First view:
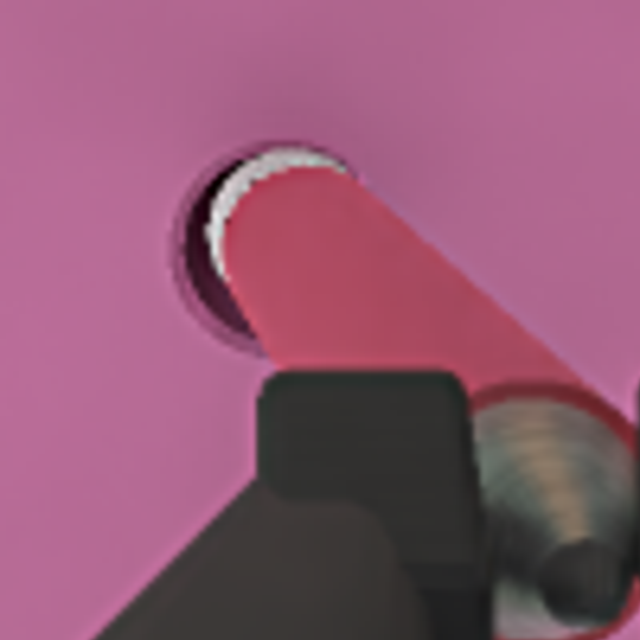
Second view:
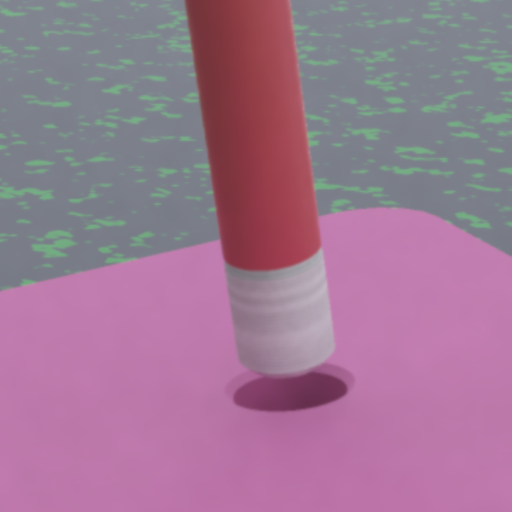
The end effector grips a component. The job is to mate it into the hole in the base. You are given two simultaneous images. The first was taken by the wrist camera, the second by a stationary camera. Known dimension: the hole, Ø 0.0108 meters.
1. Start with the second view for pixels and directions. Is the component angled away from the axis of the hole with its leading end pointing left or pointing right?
right
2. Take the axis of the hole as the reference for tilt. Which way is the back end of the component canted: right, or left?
It's canted left.
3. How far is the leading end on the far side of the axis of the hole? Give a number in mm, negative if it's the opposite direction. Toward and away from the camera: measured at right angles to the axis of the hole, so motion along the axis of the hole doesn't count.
-2
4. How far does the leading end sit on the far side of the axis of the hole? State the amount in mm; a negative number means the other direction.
-2
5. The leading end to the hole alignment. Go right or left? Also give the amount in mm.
0 mm
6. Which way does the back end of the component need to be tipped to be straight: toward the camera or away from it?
The back end needs to be tipped away from the camera.
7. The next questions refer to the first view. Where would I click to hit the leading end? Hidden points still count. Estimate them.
[290, 230]
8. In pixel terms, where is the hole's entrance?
[280, 250]
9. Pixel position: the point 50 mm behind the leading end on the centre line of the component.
[378, 336]
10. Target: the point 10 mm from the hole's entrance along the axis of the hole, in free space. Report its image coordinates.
[281, 285]
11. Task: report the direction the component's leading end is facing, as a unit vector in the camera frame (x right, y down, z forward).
[-0.02, 0.02, 1.00]
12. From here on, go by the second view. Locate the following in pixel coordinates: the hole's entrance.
[289, 385]
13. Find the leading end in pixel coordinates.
[287, 359]
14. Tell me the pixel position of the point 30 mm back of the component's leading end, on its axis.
[245, 64]
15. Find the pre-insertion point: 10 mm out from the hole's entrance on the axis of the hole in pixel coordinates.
[279, 287]
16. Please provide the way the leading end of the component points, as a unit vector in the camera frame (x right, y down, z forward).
[0.21, 0.87, 0.44]
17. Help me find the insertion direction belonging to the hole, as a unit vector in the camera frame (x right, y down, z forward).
[0.16, 0.92, 0.35]
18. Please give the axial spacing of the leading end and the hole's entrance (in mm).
3 mm
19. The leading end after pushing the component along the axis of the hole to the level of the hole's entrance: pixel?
[290, 393]
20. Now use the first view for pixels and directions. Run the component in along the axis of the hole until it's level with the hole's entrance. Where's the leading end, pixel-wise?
[289, 219]
